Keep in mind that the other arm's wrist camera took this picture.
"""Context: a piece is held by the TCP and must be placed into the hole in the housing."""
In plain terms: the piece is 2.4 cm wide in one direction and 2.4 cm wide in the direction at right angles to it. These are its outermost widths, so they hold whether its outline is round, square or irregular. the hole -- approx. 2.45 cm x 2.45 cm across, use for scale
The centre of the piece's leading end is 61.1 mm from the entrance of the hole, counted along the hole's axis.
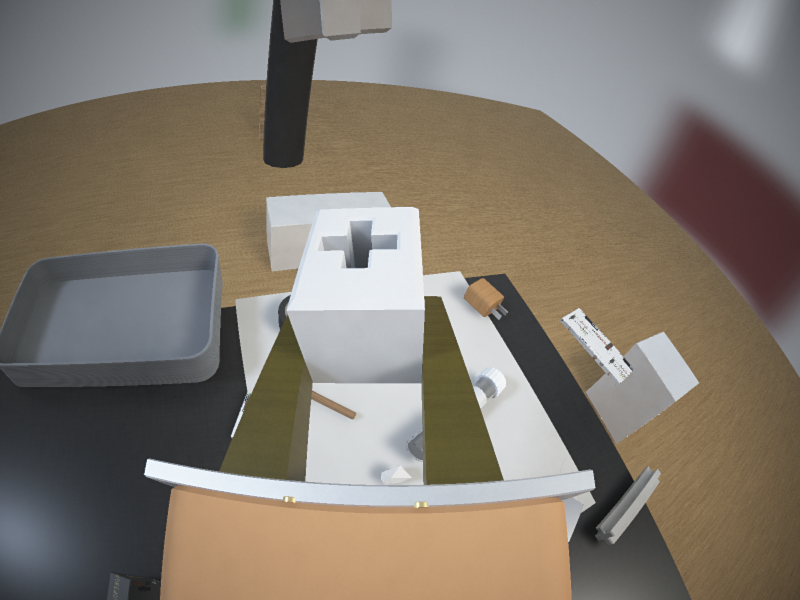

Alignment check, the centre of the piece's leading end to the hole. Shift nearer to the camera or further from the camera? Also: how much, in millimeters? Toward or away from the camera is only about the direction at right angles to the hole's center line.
0.2 mm further
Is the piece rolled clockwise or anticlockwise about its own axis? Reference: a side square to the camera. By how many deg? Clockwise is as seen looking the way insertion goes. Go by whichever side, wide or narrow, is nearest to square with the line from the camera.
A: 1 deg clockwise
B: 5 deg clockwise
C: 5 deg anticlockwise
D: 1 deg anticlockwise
C
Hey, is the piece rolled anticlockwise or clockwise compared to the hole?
Anticlockwise
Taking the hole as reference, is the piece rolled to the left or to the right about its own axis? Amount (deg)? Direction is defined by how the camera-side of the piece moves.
14 deg right
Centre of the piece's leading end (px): [337, 35]
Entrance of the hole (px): [357, 240]
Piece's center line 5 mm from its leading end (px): [336, 15]
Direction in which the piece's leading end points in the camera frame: [0.02, 0.69, 0.72]
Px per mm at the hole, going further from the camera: 1.9
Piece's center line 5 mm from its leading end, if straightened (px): [336, 15]
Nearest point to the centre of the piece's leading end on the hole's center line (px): [337, 35]
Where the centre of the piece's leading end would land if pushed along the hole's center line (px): [357, 240]
